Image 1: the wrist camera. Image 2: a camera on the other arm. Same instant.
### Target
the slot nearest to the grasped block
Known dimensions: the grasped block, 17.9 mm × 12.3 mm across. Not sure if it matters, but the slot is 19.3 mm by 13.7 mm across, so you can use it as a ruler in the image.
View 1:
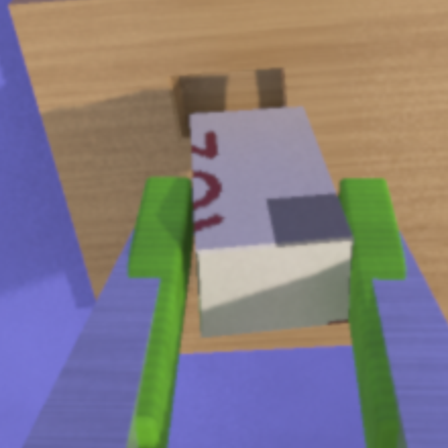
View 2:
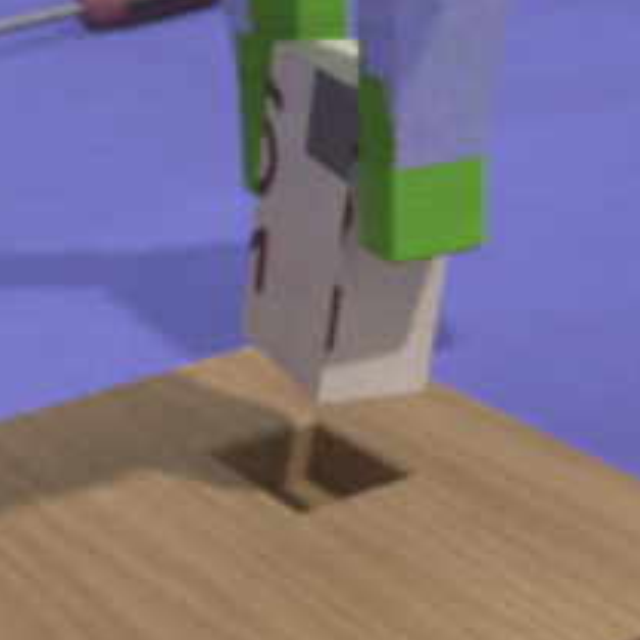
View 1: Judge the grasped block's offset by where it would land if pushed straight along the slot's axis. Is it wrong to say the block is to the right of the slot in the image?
No
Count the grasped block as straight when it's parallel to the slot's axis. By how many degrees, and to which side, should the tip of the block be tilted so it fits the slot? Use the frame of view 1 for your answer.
6.5° to the right
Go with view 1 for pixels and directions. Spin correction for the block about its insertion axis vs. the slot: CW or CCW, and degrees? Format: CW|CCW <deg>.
CCW 4.9
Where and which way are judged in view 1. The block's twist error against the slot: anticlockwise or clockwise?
The twist error is clockwise.
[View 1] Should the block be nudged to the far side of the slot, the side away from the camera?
Yes
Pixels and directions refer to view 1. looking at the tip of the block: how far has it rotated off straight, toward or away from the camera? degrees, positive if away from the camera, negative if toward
+9.1°
